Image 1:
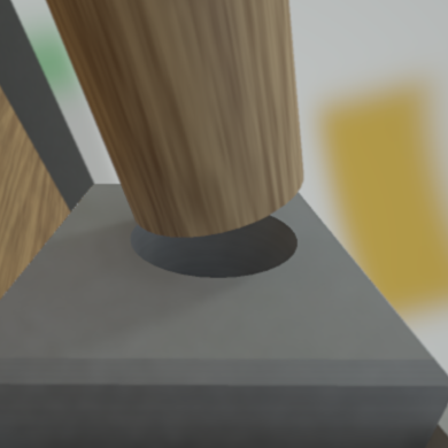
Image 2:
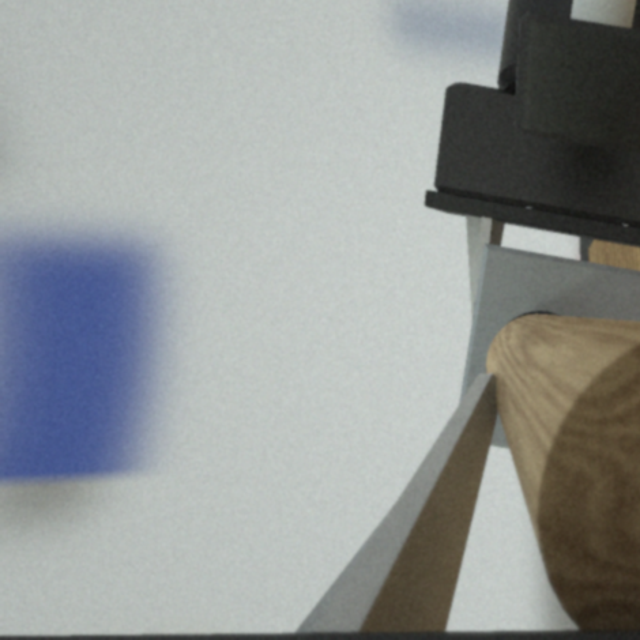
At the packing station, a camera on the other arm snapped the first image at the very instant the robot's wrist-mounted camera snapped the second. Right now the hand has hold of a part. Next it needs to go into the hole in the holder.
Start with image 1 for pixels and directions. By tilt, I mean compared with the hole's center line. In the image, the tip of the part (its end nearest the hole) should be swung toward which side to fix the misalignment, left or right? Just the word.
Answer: left

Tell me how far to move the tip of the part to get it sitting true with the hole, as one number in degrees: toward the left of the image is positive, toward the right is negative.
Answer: 14°

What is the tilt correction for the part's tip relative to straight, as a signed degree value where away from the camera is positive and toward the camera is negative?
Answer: -7°

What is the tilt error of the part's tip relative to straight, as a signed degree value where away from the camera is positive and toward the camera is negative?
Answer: +7°
